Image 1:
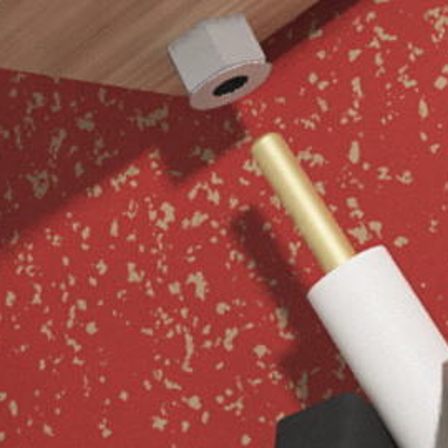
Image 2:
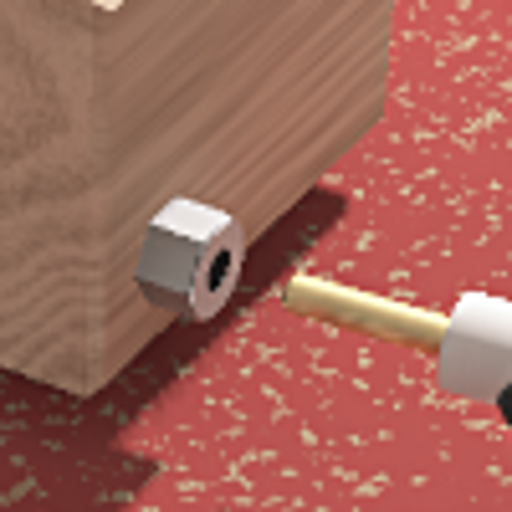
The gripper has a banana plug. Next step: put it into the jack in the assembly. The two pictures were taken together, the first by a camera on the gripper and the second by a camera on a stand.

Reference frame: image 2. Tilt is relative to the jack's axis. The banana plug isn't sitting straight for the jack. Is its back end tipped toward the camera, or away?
Away

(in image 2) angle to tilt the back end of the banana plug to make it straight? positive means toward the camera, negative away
+4°
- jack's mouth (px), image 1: (230, 85)
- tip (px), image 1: (262, 139)
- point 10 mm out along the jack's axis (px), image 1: (268, 159)
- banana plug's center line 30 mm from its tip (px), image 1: (406, 368)
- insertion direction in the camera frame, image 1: [-0.47, -0.84, 0.28]
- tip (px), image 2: (288, 291)
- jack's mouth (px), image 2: (218, 270)
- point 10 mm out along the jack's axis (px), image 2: (305, 301)
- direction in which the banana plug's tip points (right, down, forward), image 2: [-0.90, -0.33, 0.30]
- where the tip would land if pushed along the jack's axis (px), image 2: (221, 267)
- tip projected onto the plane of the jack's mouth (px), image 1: (233, 83)

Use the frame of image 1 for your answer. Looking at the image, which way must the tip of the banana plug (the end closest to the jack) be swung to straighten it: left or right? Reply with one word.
right

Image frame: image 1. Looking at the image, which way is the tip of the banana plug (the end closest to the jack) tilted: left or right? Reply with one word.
left
